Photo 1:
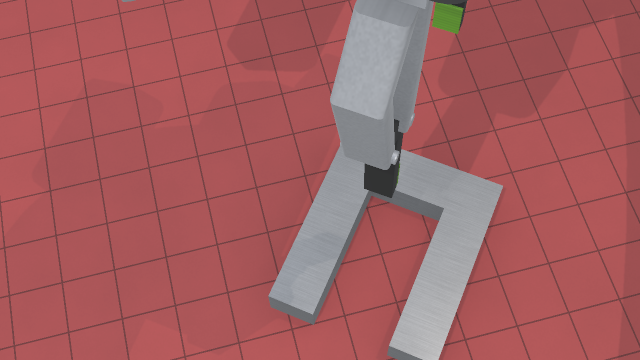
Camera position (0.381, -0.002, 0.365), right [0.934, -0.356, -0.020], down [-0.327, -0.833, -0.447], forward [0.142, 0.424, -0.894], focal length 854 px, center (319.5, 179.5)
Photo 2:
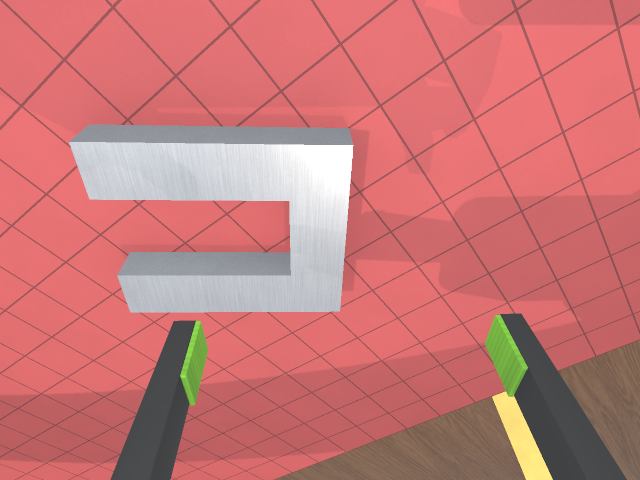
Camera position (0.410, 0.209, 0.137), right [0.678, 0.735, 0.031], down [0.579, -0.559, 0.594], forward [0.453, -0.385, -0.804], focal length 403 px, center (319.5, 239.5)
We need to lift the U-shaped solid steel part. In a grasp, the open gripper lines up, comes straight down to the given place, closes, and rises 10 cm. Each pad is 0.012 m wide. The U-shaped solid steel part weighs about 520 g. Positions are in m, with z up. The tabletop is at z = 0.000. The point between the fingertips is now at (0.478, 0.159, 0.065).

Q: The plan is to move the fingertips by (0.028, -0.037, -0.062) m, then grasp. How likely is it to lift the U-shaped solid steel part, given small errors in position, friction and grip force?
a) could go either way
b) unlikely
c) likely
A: b

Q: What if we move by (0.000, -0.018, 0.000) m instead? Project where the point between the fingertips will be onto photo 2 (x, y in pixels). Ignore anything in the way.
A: (300, 361)

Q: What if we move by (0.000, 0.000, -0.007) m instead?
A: (346, 311)

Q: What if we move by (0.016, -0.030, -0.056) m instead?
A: (308, 280)

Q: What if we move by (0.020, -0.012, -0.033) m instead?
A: (351, 304)

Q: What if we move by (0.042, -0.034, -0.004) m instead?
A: (352, 424)

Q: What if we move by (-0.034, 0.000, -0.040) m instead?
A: (265, 178)

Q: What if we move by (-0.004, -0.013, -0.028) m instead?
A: (304, 280)
